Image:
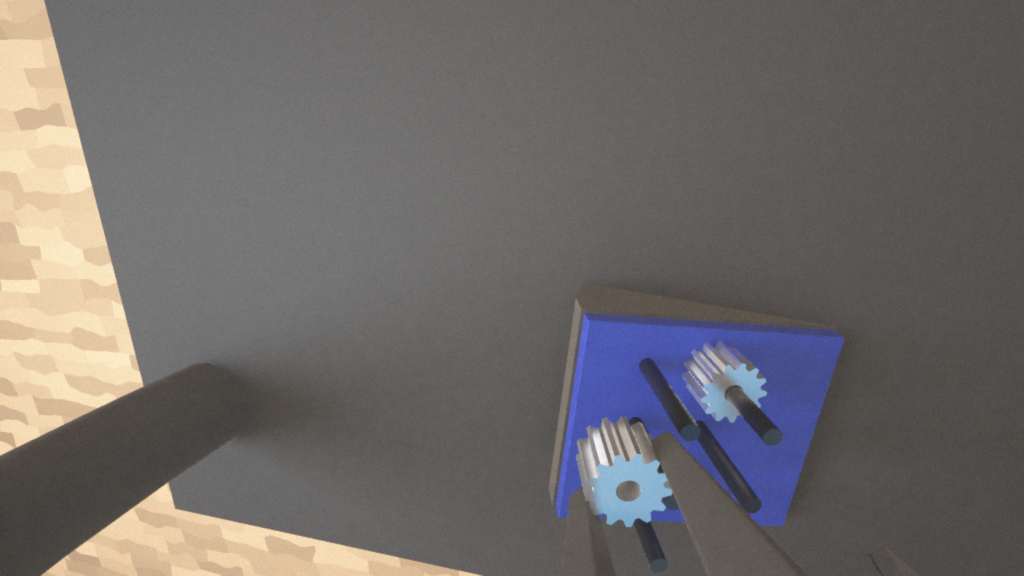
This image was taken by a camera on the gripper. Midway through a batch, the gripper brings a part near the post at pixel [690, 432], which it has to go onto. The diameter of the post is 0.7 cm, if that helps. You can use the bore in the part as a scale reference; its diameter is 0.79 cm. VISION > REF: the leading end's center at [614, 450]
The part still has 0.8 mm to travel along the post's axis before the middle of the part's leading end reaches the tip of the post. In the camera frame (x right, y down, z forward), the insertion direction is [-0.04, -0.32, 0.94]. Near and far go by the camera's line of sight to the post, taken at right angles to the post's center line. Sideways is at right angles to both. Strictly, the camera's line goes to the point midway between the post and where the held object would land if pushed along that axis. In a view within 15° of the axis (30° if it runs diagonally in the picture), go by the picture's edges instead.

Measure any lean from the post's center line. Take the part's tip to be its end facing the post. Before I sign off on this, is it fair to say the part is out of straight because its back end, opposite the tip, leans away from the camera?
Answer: No
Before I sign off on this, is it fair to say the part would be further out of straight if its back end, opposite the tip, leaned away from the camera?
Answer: No
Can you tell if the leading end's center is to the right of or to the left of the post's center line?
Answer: left
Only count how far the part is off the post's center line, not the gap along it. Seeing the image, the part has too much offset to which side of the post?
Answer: The left
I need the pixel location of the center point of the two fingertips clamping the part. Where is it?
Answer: [621, 467]
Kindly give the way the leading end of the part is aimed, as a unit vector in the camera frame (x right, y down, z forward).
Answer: [0.00, -0.30, 0.95]
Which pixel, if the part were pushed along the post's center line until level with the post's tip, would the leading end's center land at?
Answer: [614, 448]
